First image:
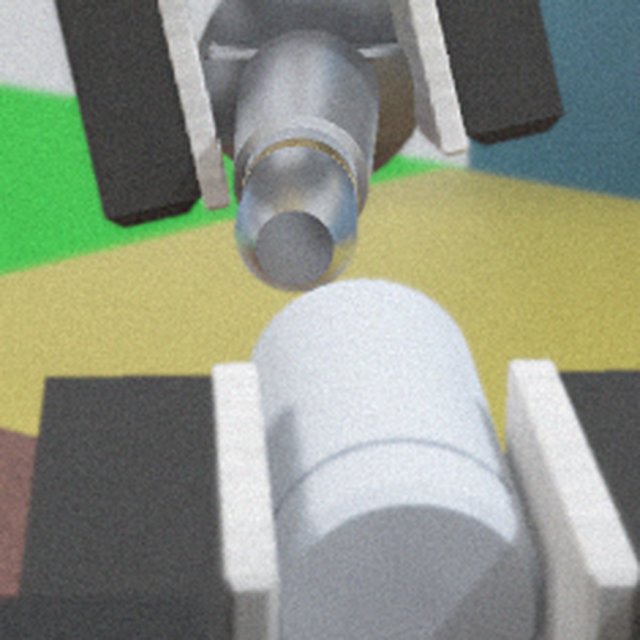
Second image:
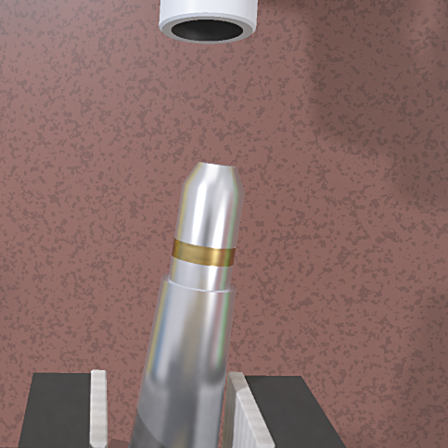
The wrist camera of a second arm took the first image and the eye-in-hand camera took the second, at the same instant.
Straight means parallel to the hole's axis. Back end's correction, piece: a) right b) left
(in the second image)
a
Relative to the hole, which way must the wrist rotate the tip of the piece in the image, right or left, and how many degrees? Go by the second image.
Left, 5 degrees
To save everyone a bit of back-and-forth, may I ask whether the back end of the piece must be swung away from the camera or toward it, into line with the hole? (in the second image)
Toward
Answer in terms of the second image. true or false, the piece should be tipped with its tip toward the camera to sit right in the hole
false
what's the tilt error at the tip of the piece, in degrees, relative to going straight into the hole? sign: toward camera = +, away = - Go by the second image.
+7°
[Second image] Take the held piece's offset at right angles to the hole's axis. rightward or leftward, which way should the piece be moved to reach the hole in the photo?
leftward
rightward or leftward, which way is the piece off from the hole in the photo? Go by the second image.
rightward
